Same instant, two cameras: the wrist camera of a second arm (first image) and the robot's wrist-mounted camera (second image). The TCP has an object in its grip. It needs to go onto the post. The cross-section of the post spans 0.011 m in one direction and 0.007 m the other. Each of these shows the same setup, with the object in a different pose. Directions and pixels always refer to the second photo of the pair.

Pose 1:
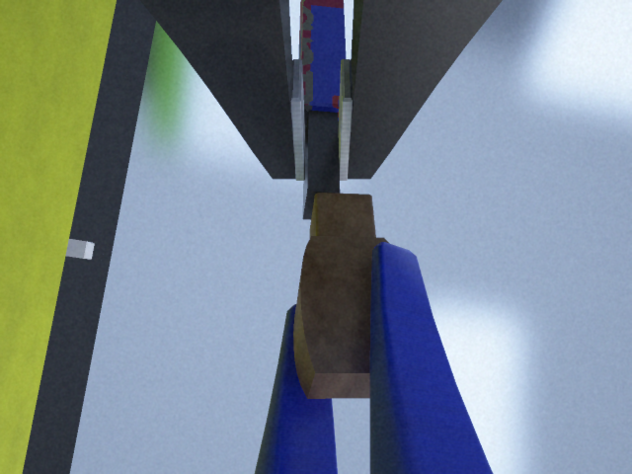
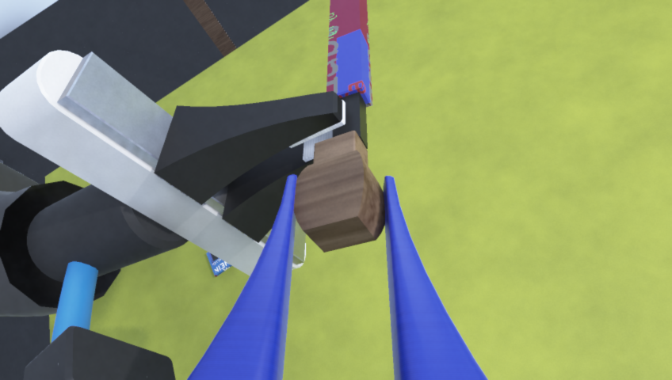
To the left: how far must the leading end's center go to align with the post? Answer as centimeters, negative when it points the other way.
-0.31
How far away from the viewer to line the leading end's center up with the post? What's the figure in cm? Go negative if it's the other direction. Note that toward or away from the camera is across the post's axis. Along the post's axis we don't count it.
0.28
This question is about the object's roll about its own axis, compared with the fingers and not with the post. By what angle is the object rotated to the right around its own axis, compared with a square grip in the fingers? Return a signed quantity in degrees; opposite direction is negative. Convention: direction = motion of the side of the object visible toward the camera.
-26
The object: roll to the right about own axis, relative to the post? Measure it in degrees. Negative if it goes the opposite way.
-1
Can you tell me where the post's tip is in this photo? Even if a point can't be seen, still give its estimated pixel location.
[350, 146]

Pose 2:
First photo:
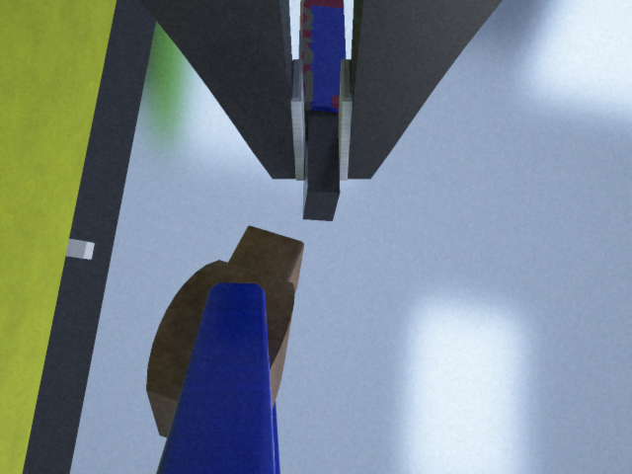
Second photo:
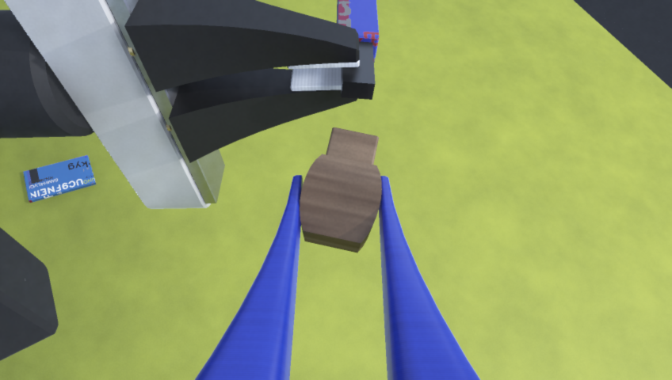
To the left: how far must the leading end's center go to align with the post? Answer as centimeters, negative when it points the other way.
-0.14
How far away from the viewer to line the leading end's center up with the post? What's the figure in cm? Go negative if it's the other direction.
-0.95
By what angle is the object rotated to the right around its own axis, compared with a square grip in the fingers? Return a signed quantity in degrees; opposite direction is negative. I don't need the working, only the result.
2
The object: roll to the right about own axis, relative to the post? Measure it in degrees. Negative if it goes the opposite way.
-1
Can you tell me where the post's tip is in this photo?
[357, 90]

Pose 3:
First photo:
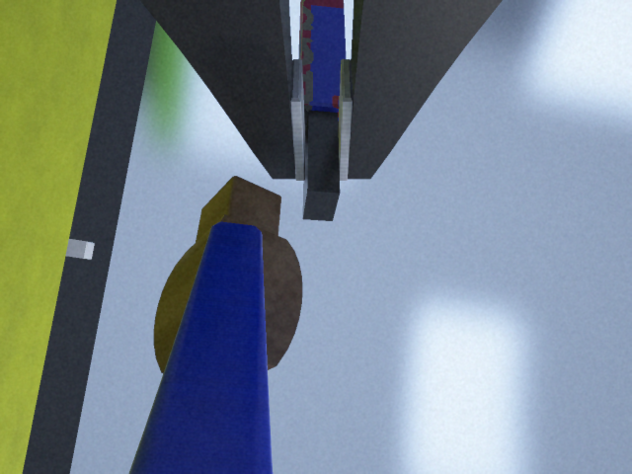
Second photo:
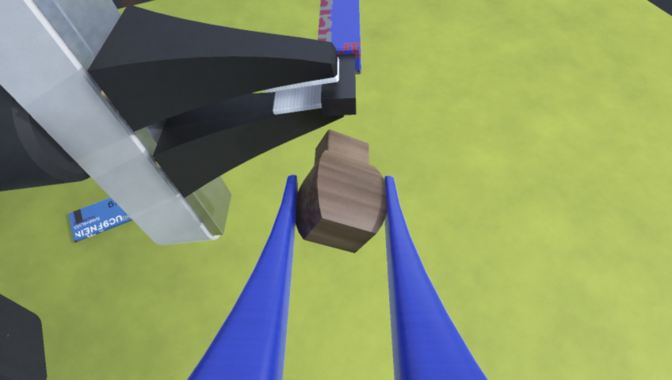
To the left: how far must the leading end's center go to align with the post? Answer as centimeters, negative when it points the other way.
0.12
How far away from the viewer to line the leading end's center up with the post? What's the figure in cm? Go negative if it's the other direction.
-1.74
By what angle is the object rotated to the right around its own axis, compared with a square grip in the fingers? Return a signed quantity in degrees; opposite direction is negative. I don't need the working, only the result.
26
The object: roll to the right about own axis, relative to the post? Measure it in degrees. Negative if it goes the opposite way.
30
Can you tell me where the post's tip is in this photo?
[338, 107]

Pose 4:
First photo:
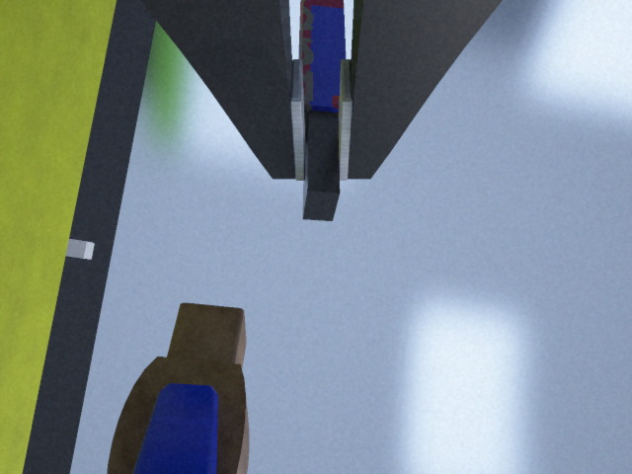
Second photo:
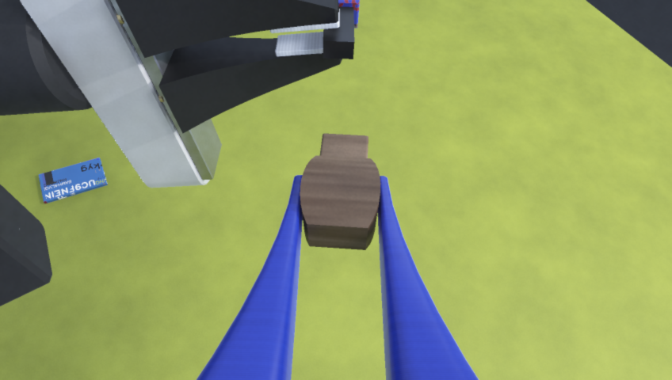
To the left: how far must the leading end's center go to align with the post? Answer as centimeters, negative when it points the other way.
0.27
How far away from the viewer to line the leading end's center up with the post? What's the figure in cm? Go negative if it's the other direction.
-2.03
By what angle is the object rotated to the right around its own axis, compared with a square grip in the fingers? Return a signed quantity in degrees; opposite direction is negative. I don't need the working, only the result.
0
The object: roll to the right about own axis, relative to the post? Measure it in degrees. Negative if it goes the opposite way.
-2
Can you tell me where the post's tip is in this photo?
[338, 50]

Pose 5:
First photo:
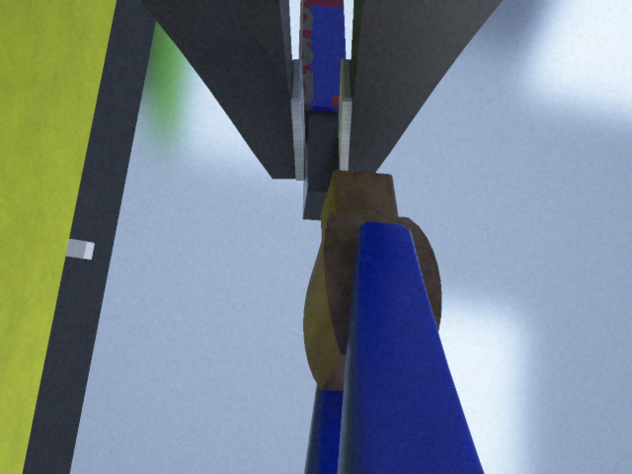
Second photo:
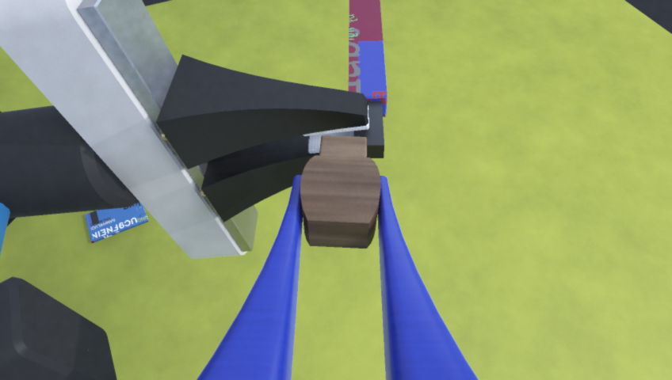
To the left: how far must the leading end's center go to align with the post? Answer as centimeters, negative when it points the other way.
-0.90
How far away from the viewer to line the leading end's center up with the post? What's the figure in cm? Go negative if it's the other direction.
0.59
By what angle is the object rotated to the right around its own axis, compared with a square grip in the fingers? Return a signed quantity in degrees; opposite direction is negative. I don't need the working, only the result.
0
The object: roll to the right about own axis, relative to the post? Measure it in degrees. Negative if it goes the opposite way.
2
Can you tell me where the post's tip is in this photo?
[369, 151]

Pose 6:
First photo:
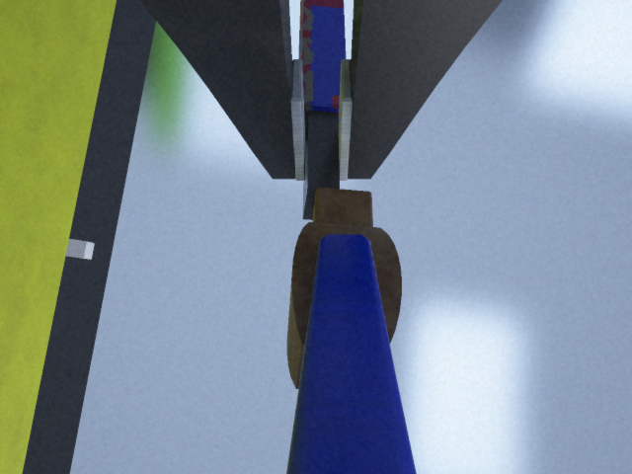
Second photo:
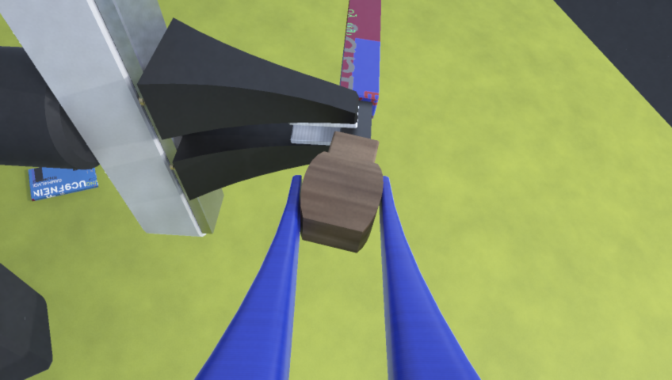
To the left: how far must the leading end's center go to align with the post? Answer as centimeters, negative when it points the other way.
0.03
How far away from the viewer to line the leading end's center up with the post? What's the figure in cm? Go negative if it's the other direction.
0.43
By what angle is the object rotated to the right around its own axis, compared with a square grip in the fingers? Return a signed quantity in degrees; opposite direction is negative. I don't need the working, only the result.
5
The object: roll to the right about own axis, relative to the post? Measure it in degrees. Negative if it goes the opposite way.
-2
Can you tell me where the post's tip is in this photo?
[353, 151]
